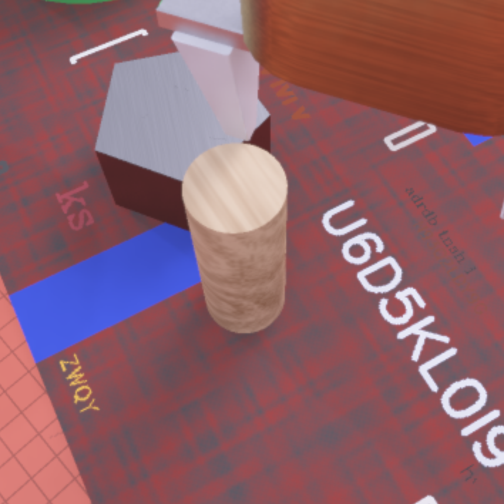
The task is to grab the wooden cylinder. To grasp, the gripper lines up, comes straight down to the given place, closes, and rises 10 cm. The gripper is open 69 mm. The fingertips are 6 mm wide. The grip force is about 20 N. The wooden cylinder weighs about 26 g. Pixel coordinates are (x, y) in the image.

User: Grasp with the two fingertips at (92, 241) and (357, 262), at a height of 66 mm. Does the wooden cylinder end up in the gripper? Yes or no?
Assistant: No
